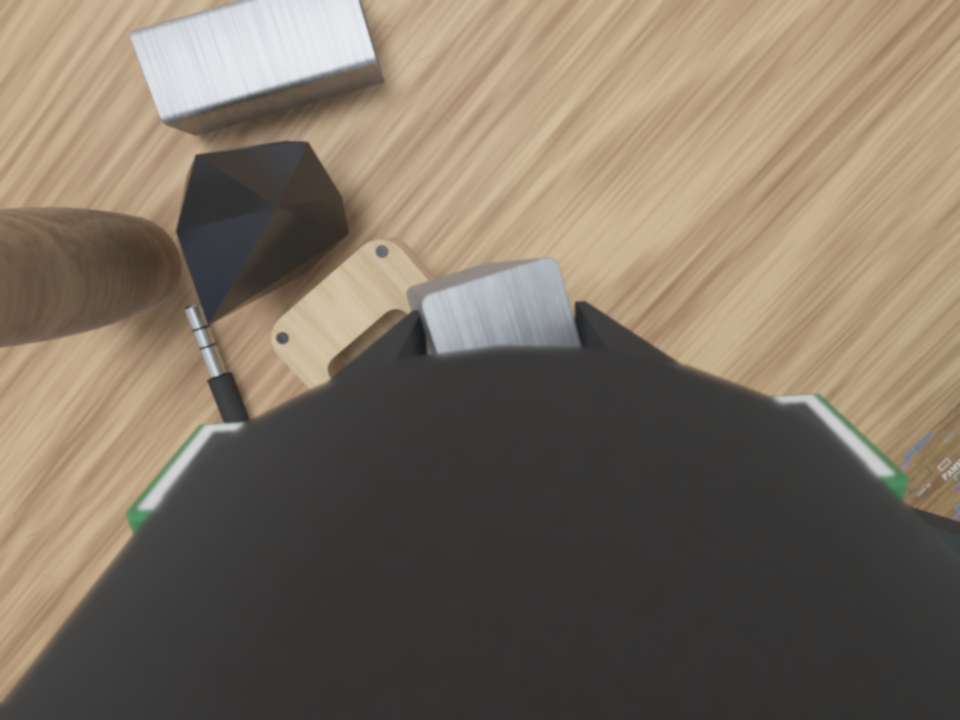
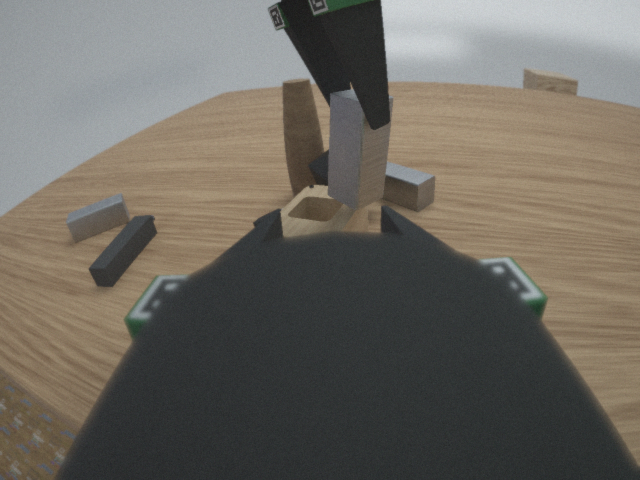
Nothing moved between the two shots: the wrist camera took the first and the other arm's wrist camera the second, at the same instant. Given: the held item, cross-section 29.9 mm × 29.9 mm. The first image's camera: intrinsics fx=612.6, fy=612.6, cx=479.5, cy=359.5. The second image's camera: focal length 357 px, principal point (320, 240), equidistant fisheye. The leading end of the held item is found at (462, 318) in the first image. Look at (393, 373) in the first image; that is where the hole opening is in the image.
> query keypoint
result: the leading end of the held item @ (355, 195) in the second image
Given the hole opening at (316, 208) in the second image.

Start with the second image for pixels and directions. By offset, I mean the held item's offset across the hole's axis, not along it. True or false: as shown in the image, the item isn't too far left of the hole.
True

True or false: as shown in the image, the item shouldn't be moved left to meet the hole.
False

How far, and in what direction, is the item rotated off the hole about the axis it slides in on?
23.3 degrees clockwise

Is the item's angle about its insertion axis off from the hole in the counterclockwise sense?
No.

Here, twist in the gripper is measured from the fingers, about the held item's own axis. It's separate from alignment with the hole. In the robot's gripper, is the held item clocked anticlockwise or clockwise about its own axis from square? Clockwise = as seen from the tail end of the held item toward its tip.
Anticlockwise

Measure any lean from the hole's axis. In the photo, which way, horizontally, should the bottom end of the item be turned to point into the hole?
Right

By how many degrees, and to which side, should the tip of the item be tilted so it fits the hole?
6.5° to the right

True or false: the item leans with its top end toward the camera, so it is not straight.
True

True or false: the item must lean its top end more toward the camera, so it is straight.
False

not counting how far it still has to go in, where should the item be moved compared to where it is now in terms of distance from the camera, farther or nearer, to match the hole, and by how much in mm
farther, 12.4 mm

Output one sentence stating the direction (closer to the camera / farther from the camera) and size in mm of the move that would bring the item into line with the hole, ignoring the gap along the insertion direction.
Move it 12.4 mm farther from the camera.

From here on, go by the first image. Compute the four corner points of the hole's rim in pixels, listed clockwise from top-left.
(320, 368), (397, 302), (464, 378), (389, 440)

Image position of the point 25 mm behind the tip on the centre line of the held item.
(473, 325)

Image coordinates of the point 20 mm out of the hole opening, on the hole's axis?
(388, 388)

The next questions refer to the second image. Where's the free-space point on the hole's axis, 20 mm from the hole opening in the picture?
(313, 184)

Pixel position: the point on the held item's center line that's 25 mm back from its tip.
(357, 164)

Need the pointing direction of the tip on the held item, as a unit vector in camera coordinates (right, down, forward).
[-0.02, 0.80, 0.59]

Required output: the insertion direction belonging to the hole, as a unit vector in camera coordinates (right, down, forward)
[0.10, 0.83, 0.54]

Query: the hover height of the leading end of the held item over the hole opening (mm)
13.7

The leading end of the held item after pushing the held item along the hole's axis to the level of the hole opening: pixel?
(356, 212)

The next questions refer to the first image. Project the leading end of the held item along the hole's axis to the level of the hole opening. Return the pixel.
(460, 312)
